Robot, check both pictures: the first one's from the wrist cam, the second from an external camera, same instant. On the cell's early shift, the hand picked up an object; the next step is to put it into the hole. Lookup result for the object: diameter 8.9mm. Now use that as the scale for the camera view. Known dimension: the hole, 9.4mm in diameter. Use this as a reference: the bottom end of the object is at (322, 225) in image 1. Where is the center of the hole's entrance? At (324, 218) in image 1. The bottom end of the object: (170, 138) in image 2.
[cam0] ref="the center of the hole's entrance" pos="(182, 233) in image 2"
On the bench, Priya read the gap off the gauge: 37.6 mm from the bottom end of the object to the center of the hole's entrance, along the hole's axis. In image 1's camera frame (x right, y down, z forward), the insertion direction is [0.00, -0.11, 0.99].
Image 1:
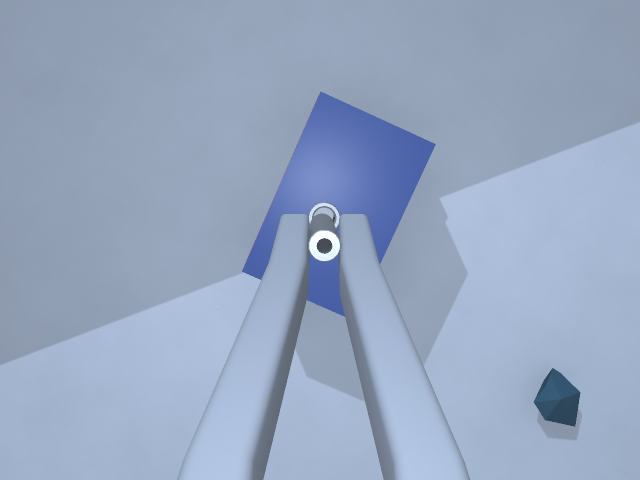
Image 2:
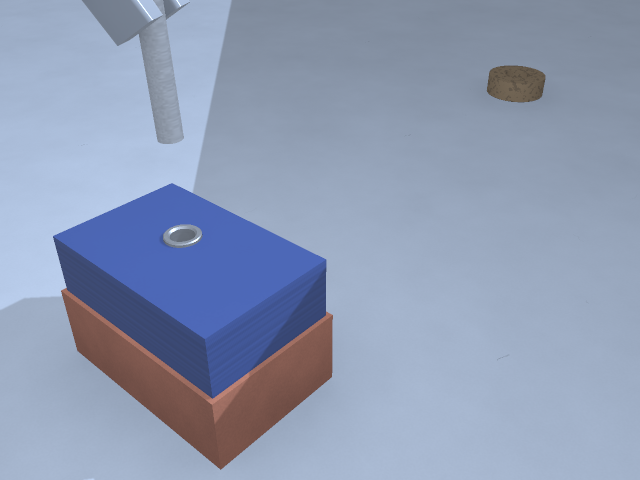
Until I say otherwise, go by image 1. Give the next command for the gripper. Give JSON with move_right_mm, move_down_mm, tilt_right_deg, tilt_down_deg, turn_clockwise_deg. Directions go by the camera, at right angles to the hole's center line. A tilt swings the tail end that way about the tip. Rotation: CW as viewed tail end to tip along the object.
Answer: {"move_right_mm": 1.2, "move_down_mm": -0.1, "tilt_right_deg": 0, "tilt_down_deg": -1, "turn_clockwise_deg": 0}
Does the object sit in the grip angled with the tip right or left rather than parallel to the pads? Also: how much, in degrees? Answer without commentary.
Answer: left, 1 deg
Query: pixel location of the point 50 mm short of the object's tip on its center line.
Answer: (324, 243)
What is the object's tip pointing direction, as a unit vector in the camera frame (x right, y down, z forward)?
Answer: [-0.01, -0.13, 0.99]
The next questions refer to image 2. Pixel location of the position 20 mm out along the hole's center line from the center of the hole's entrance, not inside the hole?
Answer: (175, 186)
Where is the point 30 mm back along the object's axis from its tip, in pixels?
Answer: (156, 50)
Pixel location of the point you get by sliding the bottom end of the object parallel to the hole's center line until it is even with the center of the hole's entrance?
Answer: (183, 232)
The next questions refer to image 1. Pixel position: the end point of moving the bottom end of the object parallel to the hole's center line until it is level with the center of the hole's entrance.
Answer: (321, 218)
